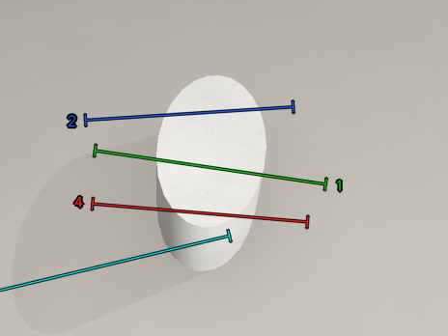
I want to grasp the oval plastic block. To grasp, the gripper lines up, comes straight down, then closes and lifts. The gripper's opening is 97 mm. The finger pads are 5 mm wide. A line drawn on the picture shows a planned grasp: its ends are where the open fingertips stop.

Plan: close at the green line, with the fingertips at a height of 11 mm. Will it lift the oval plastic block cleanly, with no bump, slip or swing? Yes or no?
Yes
